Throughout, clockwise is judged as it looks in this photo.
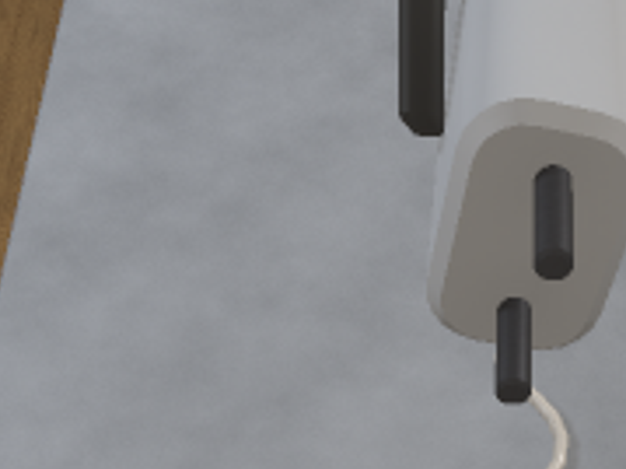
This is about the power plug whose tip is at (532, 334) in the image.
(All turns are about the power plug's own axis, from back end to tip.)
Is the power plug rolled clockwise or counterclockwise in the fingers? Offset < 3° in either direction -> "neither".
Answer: Clockwise
